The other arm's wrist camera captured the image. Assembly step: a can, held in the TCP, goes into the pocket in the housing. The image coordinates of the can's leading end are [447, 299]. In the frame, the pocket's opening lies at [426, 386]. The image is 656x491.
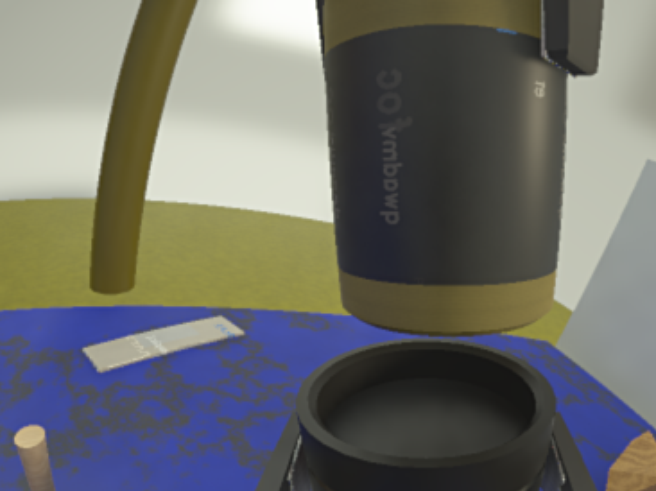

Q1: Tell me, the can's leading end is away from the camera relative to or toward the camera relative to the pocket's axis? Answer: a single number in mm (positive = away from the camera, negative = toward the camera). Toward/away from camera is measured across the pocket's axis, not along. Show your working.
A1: Leading end at [447, 299], pocket at [426, 386]
Gap along the axis ≈ 22.2 mm
Pushed straight in, it lands at [445, 373]
Its miss has a component of 13.1 px away from the camera
Scale that way ≈ 1.62 px/mm
Offset = 13.1 / 1.62 = 8.1 mm
Answer: 8.1
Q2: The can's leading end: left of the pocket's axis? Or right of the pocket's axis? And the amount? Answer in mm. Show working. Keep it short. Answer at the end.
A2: Leading end at [447, 299], pocket at [426, 386]
Gap along the axis ≈ 22.2 mm
Pushed straight in, it lands at [445, 373]
Its miss has a component of 19.3 px right
Scale that way ≈ 3.57 px/mm
Offset = 19.3 / 3.57 = 5.4 mm
Answer: 5.4 mm right
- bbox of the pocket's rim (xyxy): [315, 343, 536, 451]
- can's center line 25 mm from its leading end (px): [447, 206]
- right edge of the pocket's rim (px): [535, 388]
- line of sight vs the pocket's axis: 62 deg
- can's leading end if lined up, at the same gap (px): [426, 308]
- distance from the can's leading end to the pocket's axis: 9.7 mm
